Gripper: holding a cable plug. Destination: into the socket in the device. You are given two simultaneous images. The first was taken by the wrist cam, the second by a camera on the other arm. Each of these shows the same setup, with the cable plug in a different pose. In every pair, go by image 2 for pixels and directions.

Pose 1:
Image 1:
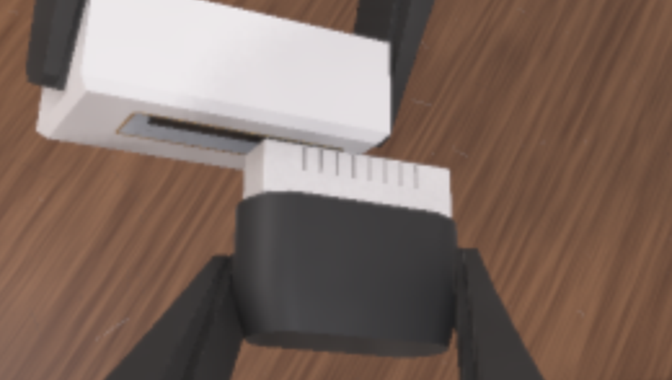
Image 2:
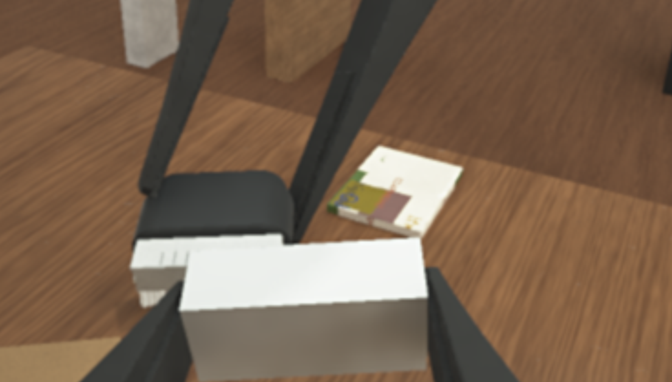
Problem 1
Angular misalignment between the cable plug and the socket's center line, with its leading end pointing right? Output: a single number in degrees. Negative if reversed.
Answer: 0
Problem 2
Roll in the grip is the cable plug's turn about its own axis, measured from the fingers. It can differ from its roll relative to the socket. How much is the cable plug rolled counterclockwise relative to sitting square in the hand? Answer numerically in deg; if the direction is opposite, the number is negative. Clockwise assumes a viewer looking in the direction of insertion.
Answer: -31
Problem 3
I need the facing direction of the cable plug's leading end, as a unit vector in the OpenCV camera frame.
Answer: [0.03, 0.58, -0.82]

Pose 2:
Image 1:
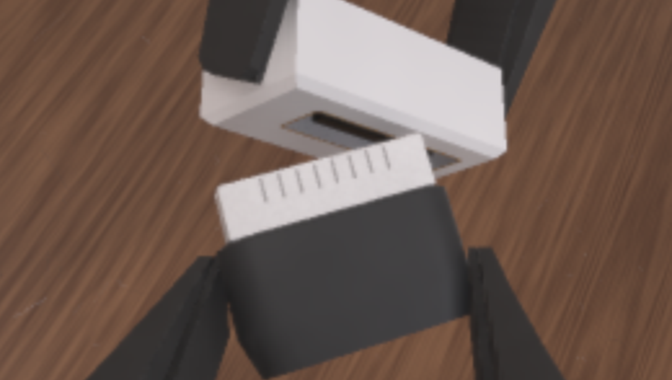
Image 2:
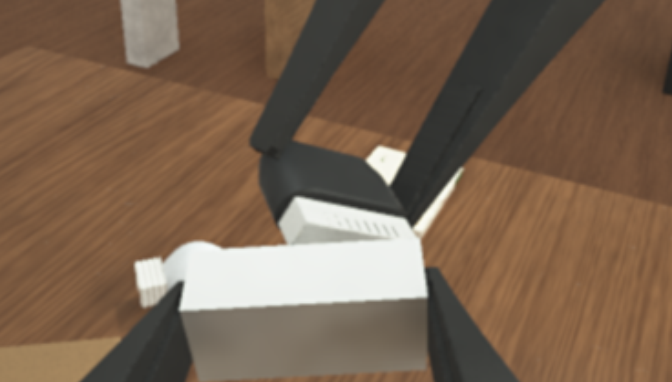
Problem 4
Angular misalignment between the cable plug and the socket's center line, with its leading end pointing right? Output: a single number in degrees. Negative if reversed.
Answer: 20
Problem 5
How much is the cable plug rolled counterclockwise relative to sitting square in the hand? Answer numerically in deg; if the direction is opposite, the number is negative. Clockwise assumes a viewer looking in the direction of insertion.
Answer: -14
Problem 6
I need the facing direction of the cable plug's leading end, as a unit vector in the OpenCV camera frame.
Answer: [0.36, 0.55, -0.75]

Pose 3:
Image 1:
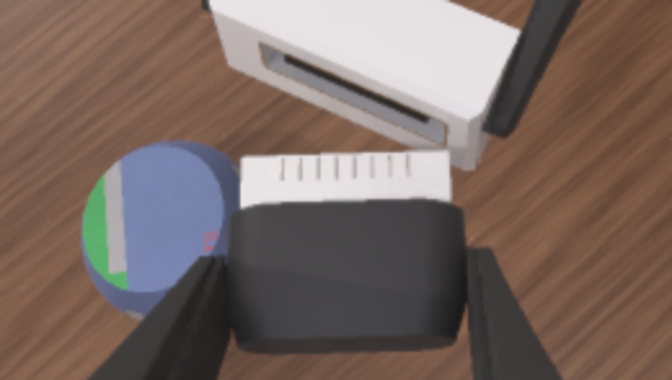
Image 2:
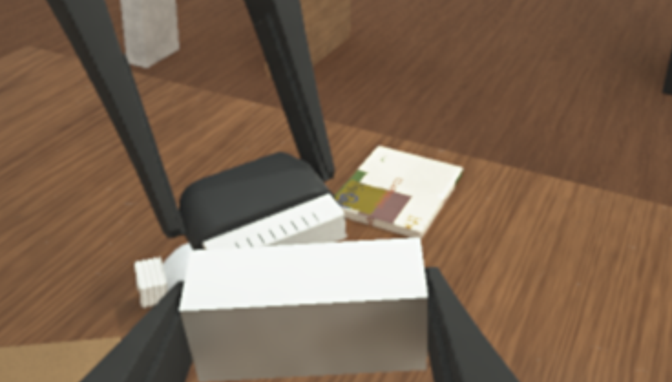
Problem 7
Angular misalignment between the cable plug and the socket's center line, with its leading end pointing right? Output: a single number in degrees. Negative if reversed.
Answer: 26
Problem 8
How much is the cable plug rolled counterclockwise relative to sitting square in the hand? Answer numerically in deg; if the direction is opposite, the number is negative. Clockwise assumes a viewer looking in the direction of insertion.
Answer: 0
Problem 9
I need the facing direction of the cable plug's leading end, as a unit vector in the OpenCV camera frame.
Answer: [0.47, 0.45, -0.76]

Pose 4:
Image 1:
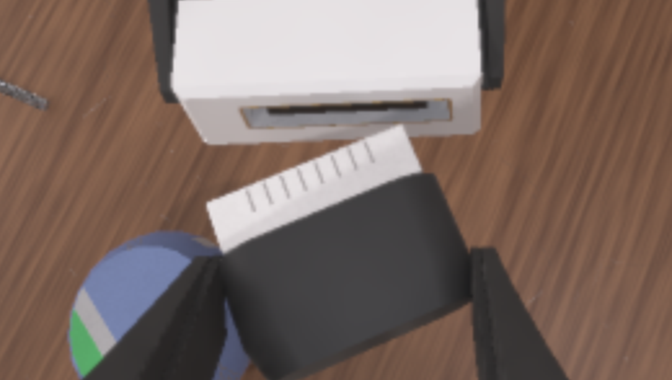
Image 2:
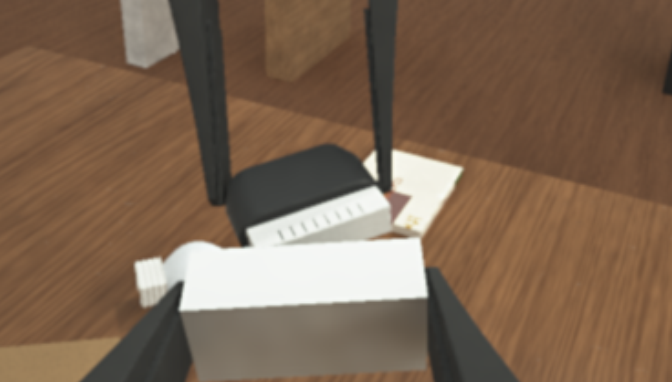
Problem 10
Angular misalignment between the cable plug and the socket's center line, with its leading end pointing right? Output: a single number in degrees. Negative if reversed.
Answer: 21
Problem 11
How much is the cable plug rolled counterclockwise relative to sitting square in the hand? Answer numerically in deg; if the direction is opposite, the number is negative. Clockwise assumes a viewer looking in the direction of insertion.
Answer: -1
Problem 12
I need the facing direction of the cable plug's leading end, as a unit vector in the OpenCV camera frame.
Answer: [0.38, 0.45, -0.81]

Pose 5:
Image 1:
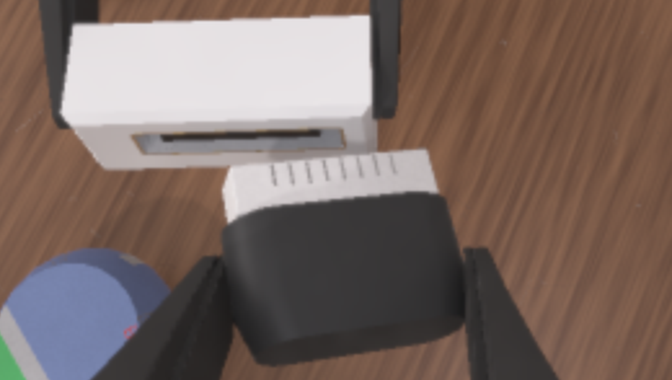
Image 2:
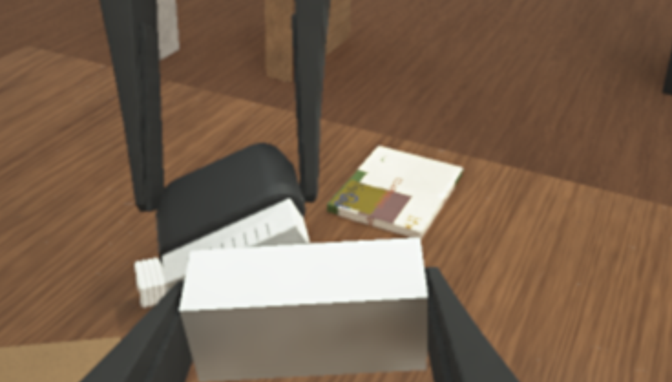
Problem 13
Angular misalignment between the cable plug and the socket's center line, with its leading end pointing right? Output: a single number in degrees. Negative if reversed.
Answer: 13
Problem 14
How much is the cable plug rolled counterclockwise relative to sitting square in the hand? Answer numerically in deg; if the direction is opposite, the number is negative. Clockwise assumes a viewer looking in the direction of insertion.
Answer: -18
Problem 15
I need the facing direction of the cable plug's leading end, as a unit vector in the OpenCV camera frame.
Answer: [0.24, 0.61, -0.75]

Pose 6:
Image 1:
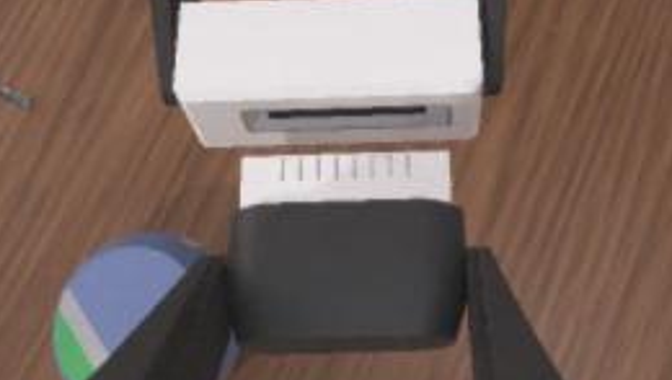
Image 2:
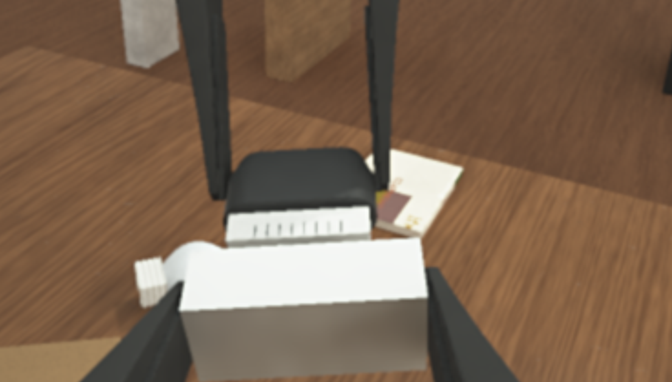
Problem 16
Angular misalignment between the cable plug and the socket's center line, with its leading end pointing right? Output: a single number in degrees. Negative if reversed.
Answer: 0
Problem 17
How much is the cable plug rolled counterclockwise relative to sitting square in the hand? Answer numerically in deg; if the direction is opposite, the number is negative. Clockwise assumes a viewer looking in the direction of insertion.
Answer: 0
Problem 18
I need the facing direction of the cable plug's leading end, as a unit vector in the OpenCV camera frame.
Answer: [0.03, 0.58, -0.82]
